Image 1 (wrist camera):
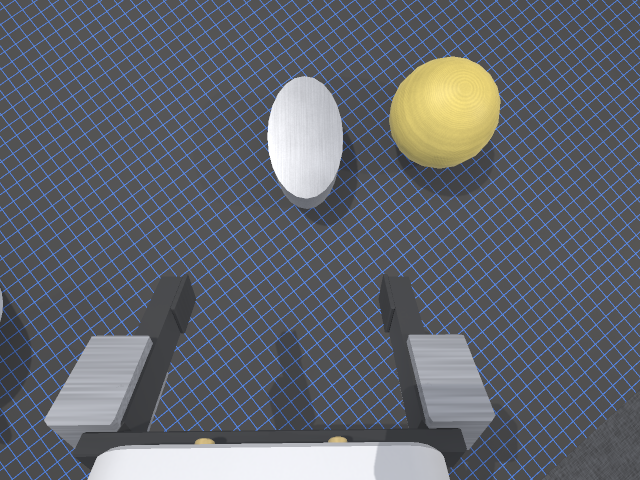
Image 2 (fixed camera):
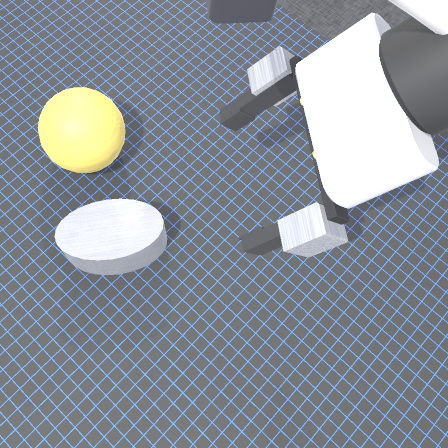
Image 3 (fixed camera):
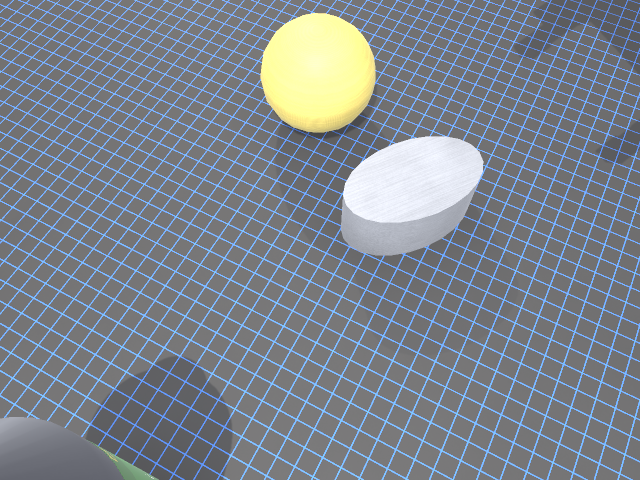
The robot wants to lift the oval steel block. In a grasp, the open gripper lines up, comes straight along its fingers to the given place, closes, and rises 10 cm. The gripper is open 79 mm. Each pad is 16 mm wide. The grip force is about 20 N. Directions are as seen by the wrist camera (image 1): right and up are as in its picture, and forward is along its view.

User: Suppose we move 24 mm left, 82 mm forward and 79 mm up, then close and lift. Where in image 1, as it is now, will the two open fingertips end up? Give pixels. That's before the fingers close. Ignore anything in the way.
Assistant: (202, 149) and (322, 150)

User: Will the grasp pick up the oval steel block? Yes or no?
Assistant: No

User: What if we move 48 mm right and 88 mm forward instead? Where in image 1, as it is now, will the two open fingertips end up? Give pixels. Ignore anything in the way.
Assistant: (312, 268) and (428, 268)

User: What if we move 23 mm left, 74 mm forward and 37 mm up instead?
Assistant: (199, 212) and (323, 213)

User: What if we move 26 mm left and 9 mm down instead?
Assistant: (129, 309) and (318, 308)

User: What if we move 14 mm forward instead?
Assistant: (203, 282) and (375, 282)

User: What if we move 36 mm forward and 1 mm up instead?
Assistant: (218, 275) and (368, 275)

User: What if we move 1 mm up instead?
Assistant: (192, 284) and (380, 284)

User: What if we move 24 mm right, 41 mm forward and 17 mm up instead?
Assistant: (265, 244) and (410, 244)

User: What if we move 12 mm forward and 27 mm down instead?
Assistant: (202, 342) and (375, 341)
